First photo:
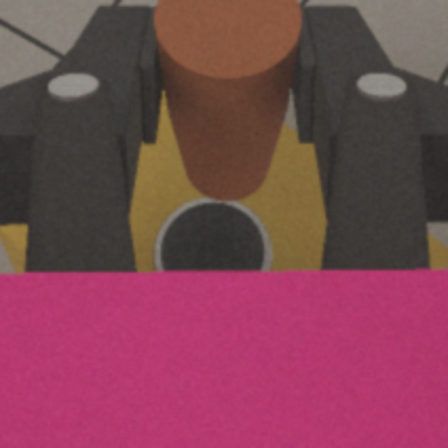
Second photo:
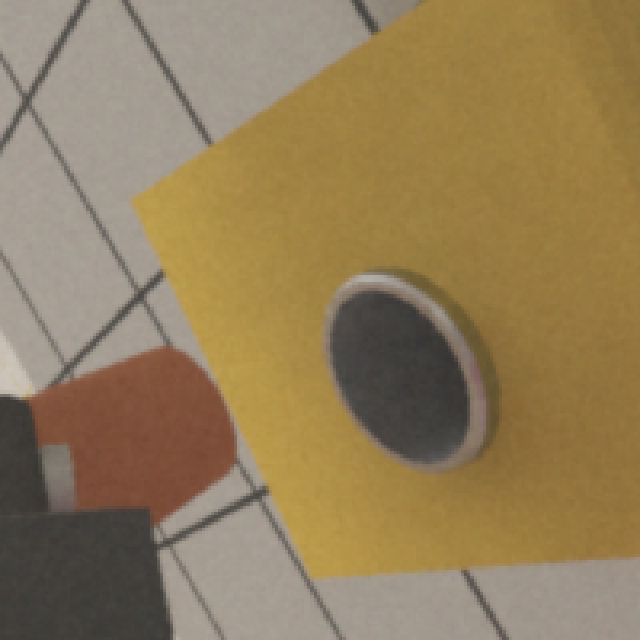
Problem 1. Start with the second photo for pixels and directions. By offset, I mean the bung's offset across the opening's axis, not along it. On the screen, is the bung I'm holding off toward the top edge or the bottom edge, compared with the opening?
top

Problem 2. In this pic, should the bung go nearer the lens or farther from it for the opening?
Nearer

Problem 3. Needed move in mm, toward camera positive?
1 mm
